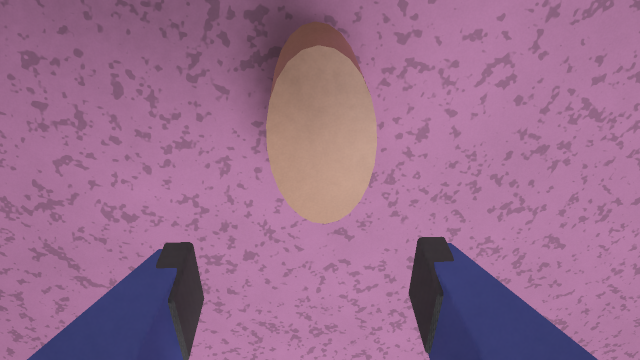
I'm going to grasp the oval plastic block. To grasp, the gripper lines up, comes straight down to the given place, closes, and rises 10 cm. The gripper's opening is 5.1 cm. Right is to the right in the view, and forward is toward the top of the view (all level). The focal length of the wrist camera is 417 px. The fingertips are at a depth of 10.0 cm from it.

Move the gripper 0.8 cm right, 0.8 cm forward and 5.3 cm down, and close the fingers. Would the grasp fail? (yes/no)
yes

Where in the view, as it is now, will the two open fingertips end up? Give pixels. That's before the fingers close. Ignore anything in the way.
(252, 140) and (402, 138)

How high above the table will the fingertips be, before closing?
4.1 cm

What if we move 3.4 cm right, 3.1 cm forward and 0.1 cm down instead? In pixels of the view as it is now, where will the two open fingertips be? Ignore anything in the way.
(346, 152) and (592, 149)

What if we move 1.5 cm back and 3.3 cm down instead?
(227, 233) and (384, 230)

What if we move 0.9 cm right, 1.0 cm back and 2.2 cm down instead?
(250, 241) and (422, 238)

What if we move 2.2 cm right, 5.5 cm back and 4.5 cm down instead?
(298, 289) and (423, 286)
